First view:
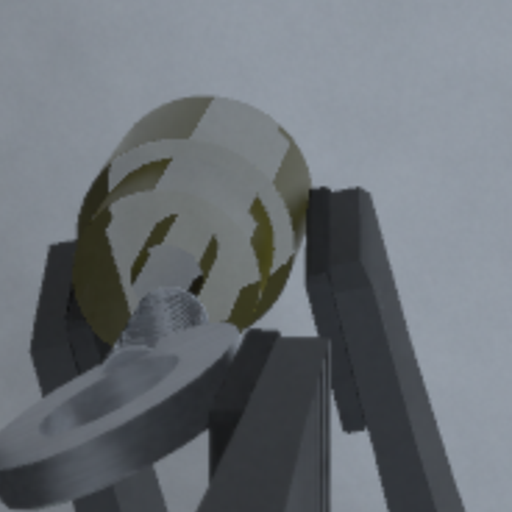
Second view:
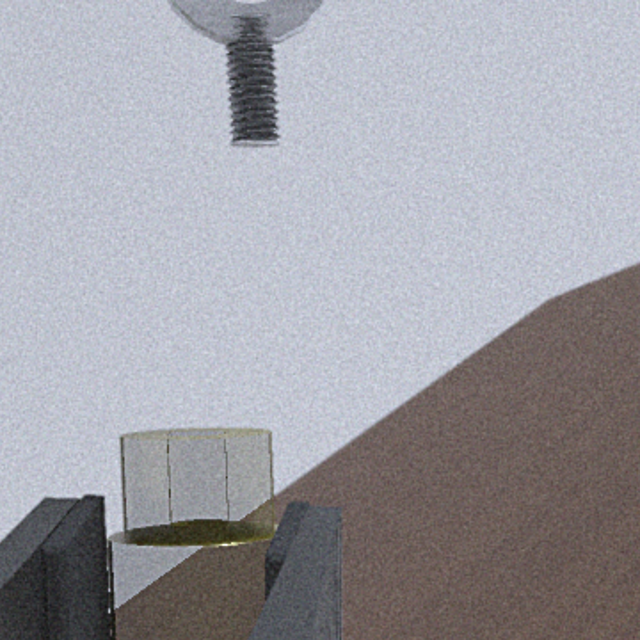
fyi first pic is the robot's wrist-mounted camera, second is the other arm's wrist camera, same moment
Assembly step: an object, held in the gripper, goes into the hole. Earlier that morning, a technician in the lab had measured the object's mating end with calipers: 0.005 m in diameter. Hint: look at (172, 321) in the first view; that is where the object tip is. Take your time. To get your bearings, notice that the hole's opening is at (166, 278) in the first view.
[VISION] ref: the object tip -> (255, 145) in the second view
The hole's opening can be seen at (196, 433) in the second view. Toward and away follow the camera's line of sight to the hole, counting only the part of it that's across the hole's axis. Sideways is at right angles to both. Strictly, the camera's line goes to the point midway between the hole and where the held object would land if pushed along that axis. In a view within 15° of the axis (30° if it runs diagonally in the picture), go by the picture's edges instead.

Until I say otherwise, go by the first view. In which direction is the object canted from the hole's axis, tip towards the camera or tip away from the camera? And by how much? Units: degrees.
1° towards
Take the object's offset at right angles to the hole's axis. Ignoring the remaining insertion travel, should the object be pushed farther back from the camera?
Yes.
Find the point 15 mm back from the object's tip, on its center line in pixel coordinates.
(129, 399)
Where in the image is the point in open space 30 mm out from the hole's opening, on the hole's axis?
(94, 415)
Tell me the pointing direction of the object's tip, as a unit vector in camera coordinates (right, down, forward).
[-0.05, -0.31, 0.95]
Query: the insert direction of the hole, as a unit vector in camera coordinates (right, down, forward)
[-0.07, -0.30, 0.95]
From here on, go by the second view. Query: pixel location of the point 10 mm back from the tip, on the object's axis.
(249, 39)
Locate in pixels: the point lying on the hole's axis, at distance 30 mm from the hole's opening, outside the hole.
(183, 111)
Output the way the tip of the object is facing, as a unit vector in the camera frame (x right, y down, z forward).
[0.03, 0.99, 0.10]
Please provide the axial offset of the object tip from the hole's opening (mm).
27.2
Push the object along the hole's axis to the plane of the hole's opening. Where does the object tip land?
(265, 428)
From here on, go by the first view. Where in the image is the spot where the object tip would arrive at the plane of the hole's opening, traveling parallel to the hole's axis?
(228, 208)
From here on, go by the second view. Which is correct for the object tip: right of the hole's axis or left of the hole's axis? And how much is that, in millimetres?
6.5 mm right
